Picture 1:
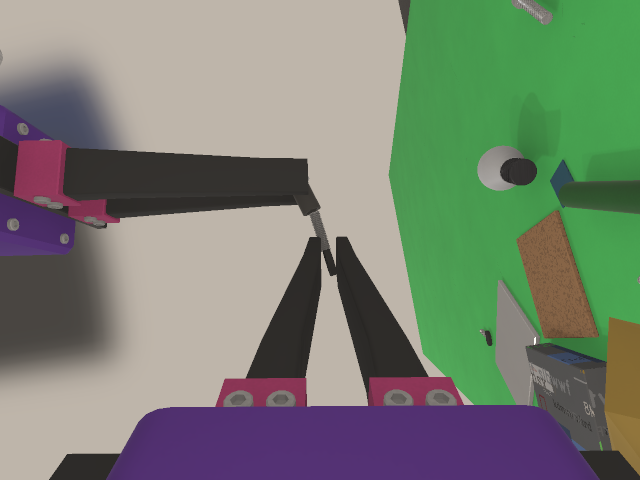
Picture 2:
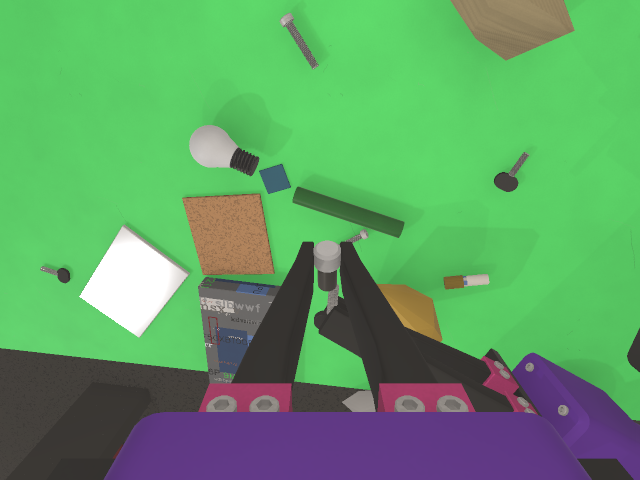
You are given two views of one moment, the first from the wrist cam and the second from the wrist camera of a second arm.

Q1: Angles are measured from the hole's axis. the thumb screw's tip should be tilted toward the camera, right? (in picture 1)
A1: no
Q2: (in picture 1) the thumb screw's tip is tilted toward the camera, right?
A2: yes
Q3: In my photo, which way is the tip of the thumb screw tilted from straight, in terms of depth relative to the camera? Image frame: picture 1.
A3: Toward the camera
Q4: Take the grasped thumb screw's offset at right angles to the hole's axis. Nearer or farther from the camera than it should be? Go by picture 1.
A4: nearer
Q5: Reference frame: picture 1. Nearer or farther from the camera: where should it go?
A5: farther
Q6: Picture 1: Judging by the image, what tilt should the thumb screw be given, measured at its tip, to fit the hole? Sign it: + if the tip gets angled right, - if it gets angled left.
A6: -10°
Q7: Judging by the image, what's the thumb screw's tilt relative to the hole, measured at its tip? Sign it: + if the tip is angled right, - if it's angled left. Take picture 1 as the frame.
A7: 10°
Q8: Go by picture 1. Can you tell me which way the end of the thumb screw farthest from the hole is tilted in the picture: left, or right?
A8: Left
